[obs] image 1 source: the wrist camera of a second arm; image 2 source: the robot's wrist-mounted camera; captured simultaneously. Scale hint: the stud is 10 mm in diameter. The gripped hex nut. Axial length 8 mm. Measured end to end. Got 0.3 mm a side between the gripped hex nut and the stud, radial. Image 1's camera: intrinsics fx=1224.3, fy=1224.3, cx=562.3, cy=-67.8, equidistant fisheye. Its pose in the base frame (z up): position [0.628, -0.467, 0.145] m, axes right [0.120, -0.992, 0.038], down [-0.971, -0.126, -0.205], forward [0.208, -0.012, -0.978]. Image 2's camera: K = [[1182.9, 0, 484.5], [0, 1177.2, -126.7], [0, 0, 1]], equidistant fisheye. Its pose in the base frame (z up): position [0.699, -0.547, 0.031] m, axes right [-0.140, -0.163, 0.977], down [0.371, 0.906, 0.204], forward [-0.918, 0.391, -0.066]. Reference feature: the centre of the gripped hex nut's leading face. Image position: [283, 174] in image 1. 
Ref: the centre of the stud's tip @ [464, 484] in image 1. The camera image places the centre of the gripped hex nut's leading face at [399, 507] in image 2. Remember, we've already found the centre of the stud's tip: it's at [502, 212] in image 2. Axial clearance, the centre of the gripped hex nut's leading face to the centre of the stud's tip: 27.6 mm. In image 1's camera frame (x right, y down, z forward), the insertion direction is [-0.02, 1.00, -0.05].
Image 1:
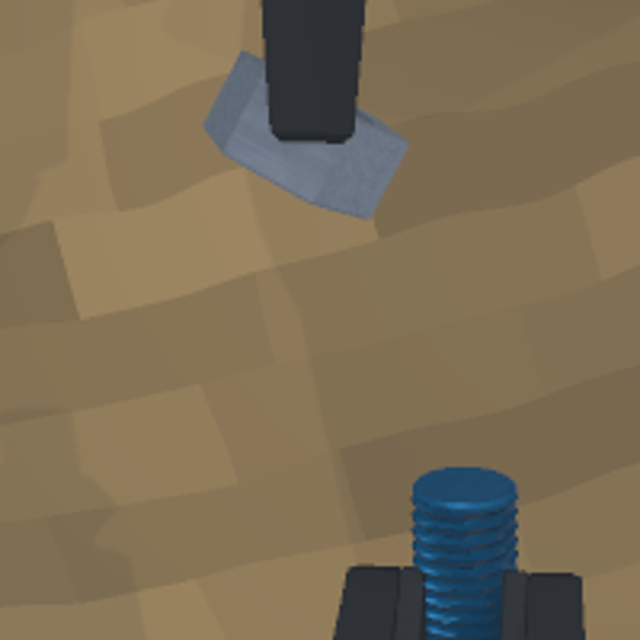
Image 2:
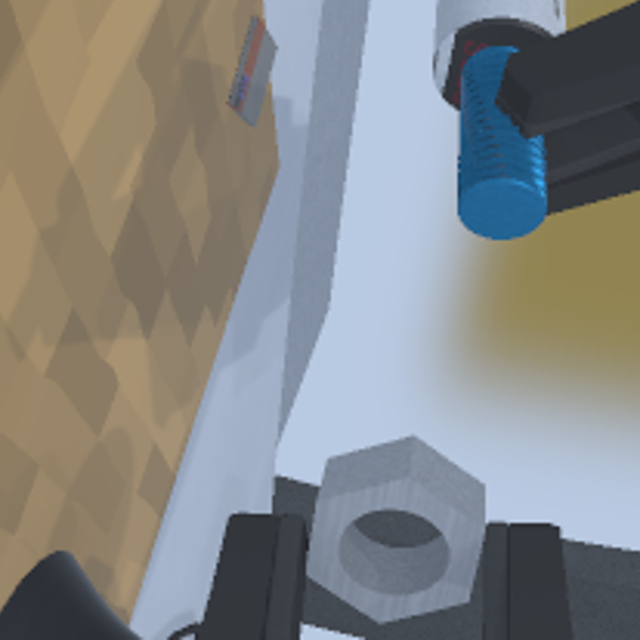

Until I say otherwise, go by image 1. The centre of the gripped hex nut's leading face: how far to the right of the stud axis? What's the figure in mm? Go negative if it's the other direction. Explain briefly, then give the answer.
Leading end at [283, 174], stud at [464, 484]
Gap along the axis ≈ 27.6 mm
Pushed straight on, it lands at [289, 446]
Its miss has a component of 174.7 px left
Scale that way ≈ 10.52 px/mm
Offset = 174.7 / 10.52 = 16.6 mm
Answer: -16.6

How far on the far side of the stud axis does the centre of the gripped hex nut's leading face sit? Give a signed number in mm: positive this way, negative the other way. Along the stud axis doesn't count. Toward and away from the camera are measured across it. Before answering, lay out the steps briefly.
Image 1: leading end at [283, 174], stud at [464, 484]
Image 2: leading end at [399, 507], stud at [502, 212]
Let g be the gap along the axis, d the offset away from image 1's camera, and s the offset to the right in image 1
s ≈ -16.6 mm
In image 1 it looks 28.8 mm out along the axis: 0.92 g + 0.39 d + 0.03 s = 28.8
In image 2 it looks -10.6 mm across the axis (right is positive): -1.0 d + 0.04 s = -10.6
Solving: g = 27.6 mm, d = 9.9 mm
Answer: 9.9

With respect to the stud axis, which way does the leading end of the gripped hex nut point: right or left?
left

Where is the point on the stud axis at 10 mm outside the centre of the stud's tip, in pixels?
[464, 384]

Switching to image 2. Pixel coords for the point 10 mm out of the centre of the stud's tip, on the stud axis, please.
[502, 281]

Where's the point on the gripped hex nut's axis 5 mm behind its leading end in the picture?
[396, 534]

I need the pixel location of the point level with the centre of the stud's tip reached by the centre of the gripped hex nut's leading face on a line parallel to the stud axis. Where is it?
[412, 305]
